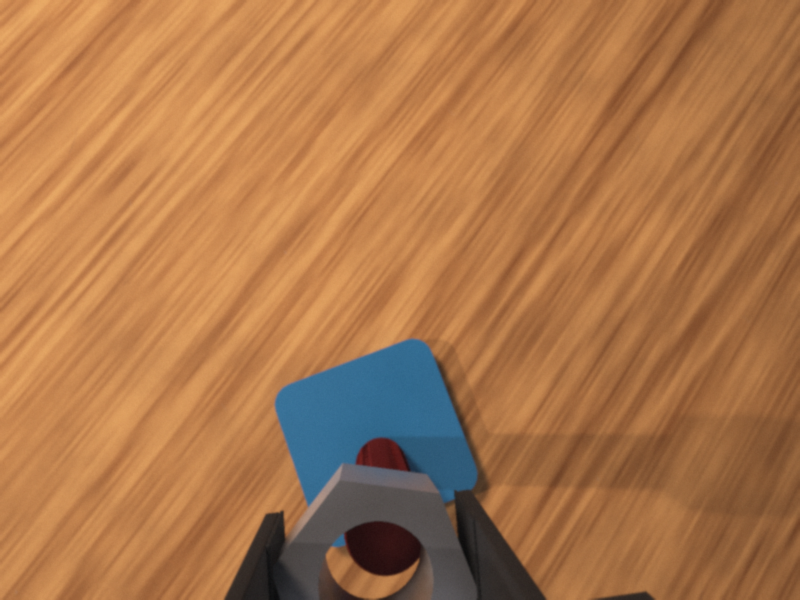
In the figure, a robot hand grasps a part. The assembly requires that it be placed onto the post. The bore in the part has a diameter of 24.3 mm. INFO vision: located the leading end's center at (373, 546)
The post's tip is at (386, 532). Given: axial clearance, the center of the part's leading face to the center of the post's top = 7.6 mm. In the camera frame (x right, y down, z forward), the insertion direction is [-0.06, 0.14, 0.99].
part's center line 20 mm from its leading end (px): (376, 581)
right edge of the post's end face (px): (426, 529)
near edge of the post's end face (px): (384, 490)
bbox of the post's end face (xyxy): [346, 490, 426, 574]
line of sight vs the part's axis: 19 degrees
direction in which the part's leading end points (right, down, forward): [-0.09, 0.16, 0.98]
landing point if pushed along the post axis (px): (373, 535)

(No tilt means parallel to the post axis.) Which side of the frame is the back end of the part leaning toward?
Right

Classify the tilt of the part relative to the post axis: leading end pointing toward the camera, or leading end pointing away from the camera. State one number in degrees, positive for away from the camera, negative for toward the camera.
+1

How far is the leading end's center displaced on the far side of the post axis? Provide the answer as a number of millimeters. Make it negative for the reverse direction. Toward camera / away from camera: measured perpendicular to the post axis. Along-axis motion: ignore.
+1
